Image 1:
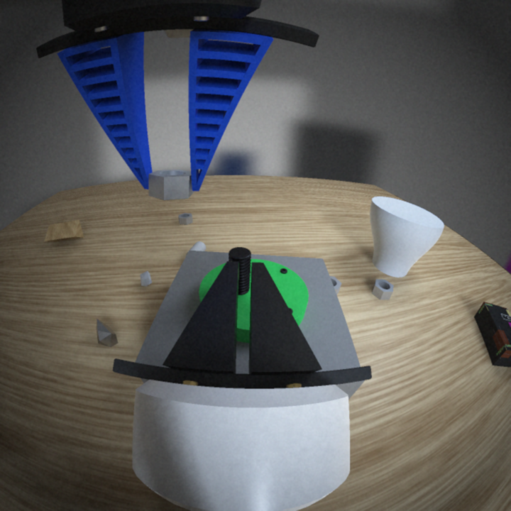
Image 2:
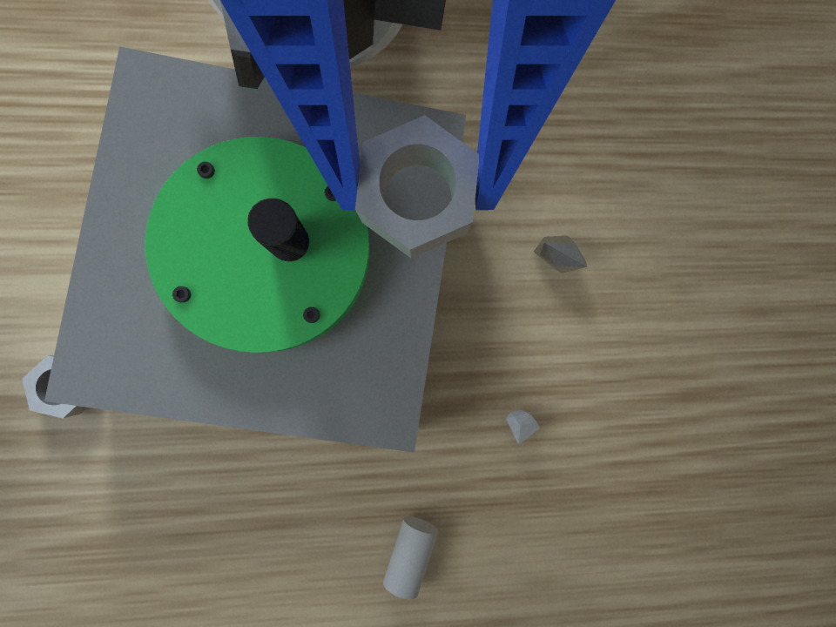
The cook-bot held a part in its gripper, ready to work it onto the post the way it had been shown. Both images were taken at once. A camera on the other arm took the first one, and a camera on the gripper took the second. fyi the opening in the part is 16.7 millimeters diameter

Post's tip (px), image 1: [239, 252]
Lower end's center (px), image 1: [171, 194]
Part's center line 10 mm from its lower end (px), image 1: [172, 178]
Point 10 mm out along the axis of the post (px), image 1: [240, 239]
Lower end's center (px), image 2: [417, 198]
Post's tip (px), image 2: [271, 221]
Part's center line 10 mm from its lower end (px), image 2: [417, 186]
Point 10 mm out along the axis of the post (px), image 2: [264, 212]
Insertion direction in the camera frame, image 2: [-0.09, 0.06, 0.99]
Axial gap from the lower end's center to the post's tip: 40.6 mm
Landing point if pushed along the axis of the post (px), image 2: [406, 235]
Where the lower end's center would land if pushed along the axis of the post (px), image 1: [177, 250]

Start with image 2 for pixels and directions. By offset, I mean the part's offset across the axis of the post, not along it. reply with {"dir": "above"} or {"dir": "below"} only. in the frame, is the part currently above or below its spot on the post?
{"dir": "below"}

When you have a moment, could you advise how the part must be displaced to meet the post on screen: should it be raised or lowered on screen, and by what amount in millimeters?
Raised, 3.8 mm

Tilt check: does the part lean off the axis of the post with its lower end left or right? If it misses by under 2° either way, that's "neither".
Right

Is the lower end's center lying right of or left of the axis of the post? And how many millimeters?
Right, 43.5 mm

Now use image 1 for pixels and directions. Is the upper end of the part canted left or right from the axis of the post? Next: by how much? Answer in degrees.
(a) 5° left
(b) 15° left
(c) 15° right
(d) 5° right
d

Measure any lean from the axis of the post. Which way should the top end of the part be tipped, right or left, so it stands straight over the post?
It should be tipped left.
